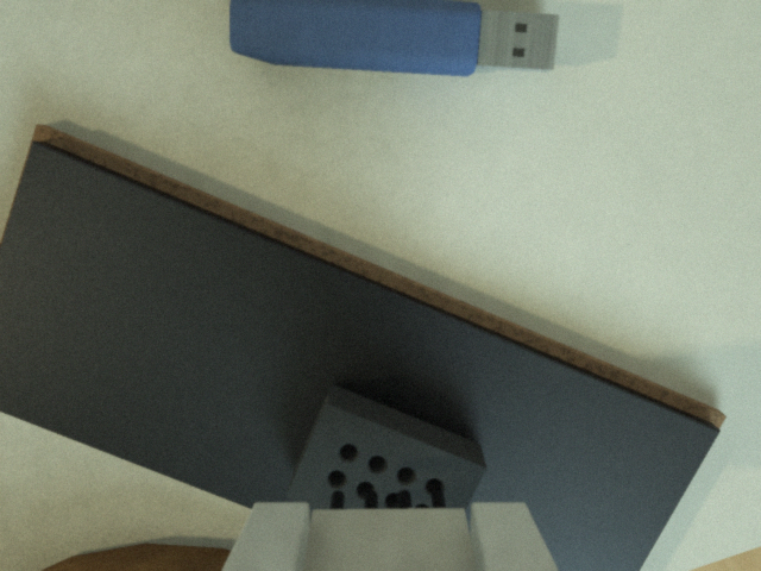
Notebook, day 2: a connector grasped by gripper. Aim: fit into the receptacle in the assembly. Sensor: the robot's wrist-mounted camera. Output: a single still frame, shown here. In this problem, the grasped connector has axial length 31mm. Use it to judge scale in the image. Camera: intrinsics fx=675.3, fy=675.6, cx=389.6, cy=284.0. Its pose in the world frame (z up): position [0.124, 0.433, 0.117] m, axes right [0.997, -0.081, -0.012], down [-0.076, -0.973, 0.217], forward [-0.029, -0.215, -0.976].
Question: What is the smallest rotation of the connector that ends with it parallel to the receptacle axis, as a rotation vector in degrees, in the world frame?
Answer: [-4, -1, 0]

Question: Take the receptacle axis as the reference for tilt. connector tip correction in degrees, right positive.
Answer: 2

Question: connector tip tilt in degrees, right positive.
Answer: -2

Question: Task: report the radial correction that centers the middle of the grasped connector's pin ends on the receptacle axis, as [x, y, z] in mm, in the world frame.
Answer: [-0.4, 0.7, 0.0]

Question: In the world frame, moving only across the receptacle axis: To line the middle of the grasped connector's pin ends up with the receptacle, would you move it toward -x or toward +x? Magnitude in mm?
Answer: -x, 0.4 mm

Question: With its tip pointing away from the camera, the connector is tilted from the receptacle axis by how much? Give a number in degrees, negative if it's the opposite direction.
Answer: -3

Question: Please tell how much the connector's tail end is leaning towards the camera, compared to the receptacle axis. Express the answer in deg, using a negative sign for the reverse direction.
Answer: -3

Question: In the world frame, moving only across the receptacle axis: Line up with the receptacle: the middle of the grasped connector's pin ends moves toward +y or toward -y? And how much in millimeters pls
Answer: +y, 0.7 mm

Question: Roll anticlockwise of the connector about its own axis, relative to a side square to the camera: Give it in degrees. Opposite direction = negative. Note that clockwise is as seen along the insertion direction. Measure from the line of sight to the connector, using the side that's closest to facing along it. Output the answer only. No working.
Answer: -1

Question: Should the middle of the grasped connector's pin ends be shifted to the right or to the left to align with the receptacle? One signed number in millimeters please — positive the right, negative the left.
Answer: -0.5

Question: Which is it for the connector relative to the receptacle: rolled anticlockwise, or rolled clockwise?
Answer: Anticlockwise

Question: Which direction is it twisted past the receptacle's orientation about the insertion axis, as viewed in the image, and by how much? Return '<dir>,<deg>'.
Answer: counterclockwise,23

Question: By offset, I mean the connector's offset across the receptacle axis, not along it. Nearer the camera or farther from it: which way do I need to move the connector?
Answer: Nearer the camera.

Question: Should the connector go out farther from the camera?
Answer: No

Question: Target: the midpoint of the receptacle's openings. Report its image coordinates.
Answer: (385, 483)

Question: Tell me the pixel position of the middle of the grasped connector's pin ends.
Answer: (387, 509)

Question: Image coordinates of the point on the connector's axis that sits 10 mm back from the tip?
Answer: (388, 552)

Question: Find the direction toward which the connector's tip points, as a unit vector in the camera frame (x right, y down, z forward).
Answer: [-0.02, -0.27, 0.96]

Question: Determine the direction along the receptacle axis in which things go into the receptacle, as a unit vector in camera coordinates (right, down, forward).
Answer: [0.01, -0.22, 0.98]

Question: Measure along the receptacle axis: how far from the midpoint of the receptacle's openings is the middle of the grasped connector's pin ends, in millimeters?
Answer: 7.1 mm

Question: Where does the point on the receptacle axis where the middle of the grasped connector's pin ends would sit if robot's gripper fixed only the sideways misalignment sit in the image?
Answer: (384, 506)

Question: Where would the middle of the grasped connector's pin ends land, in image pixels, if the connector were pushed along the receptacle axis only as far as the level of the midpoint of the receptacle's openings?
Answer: (388, 486)

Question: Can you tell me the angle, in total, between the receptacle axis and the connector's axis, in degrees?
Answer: 4°
